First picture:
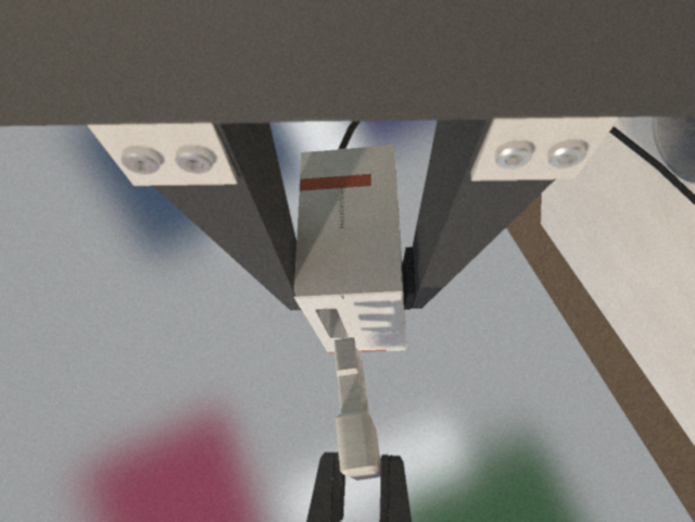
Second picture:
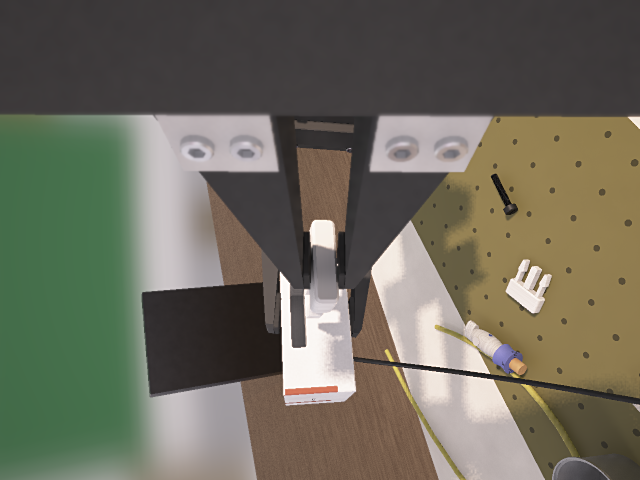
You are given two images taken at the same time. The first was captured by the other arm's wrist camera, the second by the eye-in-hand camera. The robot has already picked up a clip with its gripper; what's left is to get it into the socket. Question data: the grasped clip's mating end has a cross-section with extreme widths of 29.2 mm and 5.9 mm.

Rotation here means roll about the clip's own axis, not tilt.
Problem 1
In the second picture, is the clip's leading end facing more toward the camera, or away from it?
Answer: away
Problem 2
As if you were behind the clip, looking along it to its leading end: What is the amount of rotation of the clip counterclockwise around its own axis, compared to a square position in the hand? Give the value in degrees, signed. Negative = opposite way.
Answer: 3
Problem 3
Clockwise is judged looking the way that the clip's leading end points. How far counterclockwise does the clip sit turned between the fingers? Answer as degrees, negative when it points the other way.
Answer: 3
